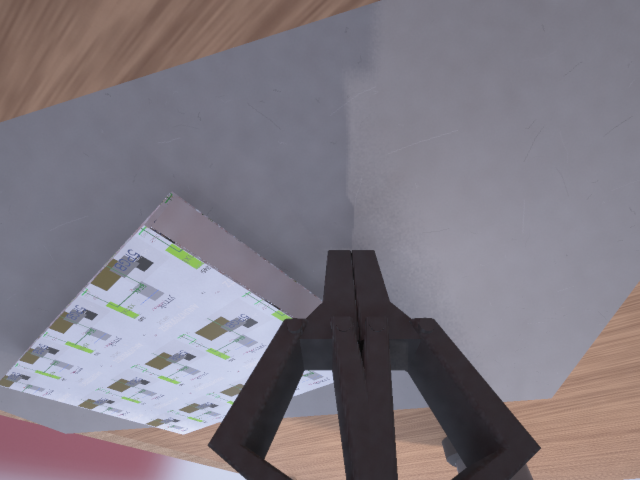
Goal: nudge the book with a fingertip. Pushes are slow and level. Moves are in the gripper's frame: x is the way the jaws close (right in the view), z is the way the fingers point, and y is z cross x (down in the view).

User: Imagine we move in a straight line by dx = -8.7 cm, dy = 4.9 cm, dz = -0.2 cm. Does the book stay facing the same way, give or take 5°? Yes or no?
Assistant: No

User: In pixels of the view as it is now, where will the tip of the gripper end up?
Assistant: [189, 329]

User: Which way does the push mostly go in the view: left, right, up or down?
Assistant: left

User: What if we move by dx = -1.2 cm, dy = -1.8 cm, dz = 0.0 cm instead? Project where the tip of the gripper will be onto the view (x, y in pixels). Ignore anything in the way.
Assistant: [320, 237]

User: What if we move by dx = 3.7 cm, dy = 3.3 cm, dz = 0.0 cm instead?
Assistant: [419, 310]

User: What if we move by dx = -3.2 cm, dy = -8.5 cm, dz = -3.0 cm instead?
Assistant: [178, 44]

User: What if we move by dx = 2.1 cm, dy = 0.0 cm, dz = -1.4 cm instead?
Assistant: [405, 294]
